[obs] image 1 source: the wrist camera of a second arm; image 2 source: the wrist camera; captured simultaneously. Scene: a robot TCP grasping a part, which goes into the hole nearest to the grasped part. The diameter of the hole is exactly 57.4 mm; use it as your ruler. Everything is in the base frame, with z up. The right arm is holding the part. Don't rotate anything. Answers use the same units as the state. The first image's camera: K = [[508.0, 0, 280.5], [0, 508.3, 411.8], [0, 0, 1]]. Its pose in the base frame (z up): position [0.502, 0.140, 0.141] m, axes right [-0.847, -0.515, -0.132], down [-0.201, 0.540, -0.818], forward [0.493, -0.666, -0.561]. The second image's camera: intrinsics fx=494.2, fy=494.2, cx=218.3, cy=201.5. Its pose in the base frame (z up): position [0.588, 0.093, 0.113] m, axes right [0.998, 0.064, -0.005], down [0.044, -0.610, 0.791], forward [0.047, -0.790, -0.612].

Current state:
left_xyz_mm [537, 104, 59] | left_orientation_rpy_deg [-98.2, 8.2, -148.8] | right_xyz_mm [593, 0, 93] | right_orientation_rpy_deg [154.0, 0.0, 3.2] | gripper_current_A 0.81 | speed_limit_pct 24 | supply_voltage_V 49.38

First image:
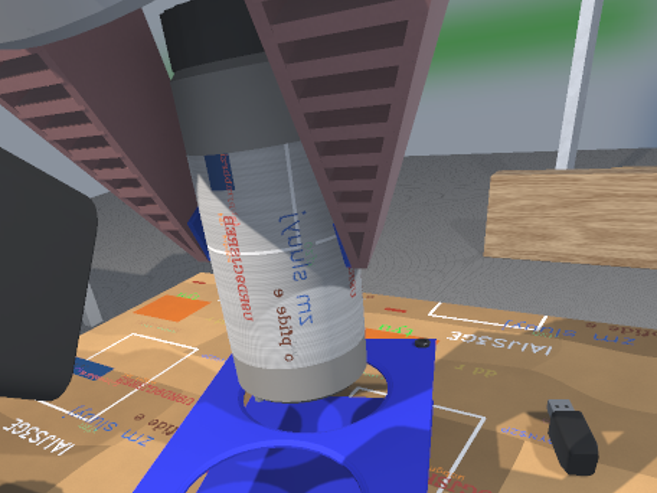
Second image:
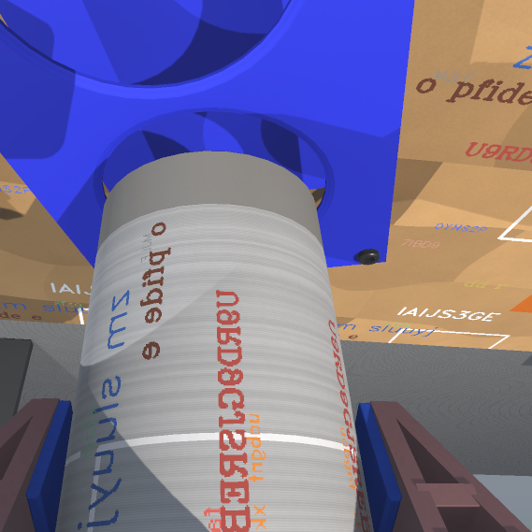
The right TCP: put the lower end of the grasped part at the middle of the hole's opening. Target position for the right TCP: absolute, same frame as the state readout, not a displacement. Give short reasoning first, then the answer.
Now at [593, 0, 93]
Move by [1, -9, -12]
x: 593 + 1 = 594
y: 0 - 9 = -9
z: 93 - 12 = 81
Answer: [594, -9, 81]
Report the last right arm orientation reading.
[154.0, 0.0, 3.2]
